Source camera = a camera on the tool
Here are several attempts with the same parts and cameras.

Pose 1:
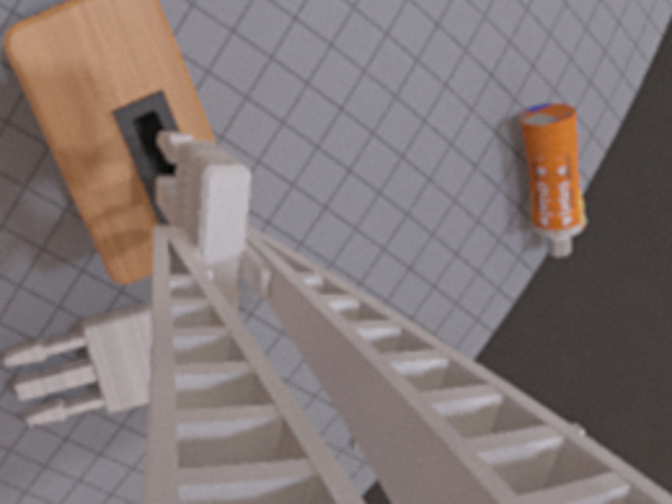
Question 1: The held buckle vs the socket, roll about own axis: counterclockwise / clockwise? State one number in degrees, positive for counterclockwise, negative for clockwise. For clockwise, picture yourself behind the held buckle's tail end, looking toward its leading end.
-24.2

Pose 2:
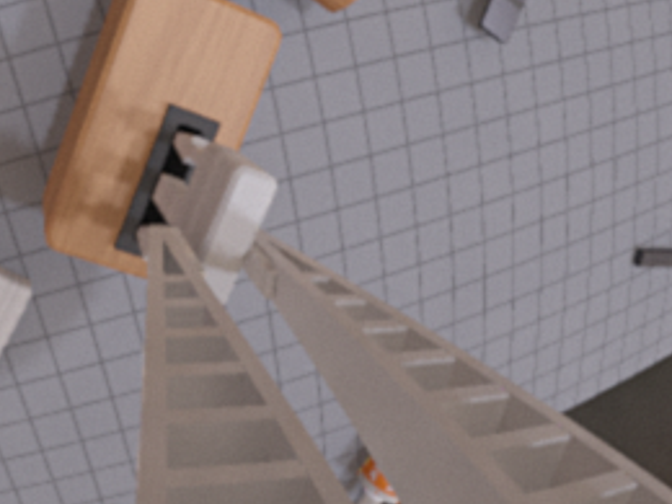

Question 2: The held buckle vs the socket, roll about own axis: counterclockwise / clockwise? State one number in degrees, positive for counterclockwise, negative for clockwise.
0.0

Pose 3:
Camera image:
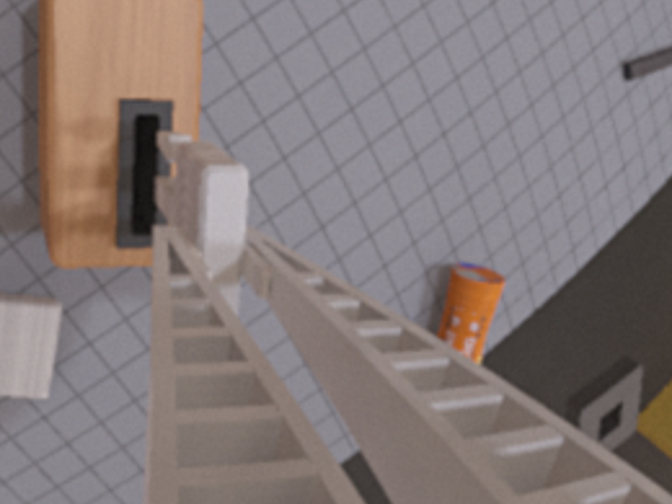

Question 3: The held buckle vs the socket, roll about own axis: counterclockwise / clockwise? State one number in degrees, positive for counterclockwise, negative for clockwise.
1.1

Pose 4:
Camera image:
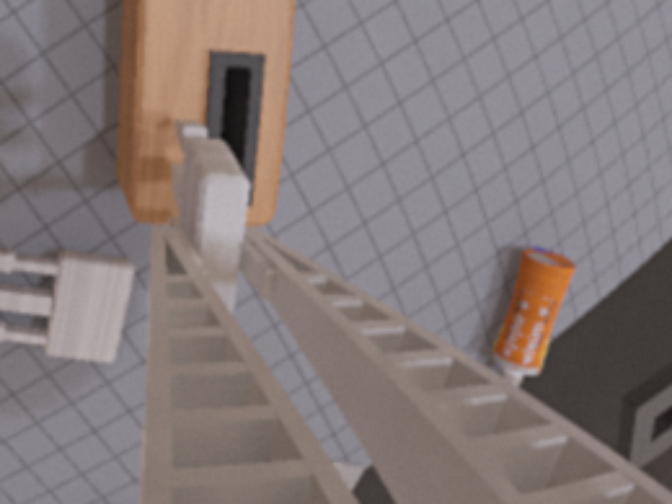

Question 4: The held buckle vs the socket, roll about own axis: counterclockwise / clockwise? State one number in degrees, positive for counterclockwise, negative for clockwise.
1.0

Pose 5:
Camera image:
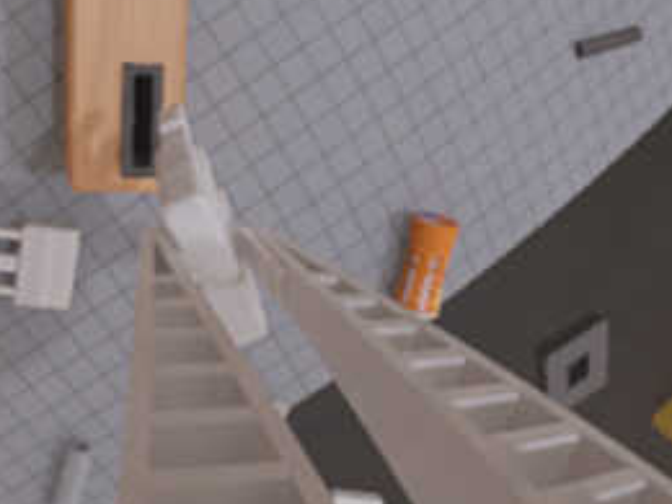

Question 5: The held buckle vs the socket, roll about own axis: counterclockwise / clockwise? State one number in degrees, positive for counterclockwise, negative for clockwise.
29.4

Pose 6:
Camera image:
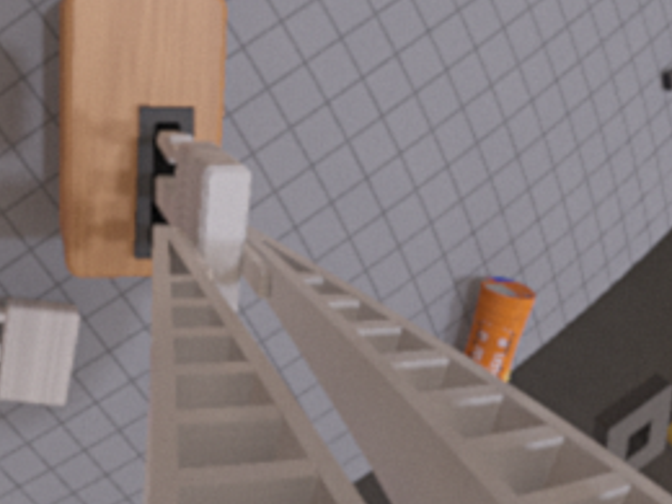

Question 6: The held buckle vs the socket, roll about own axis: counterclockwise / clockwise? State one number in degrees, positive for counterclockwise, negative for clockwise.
0.0

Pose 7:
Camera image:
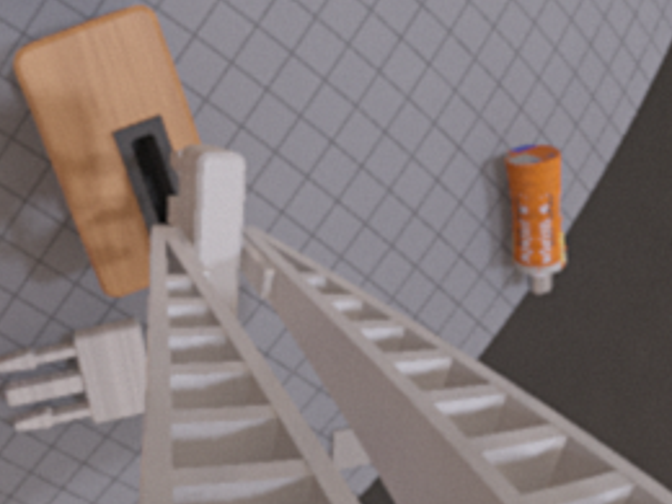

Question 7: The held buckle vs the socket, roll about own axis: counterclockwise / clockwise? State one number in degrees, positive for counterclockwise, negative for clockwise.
-21.1

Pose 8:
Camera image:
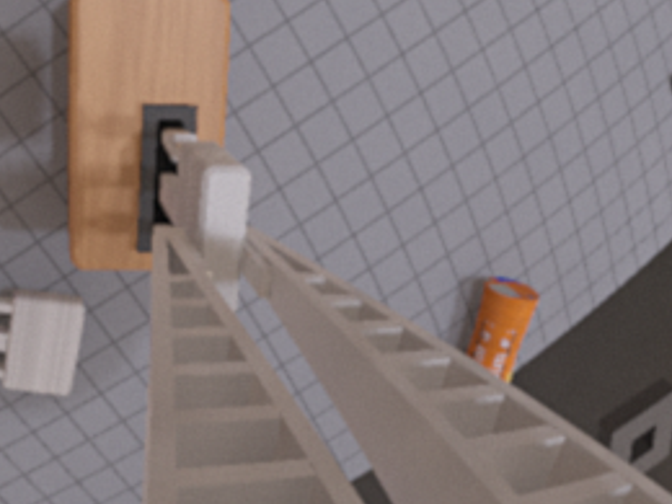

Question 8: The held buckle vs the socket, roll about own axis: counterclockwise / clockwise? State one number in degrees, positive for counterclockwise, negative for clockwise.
0.0
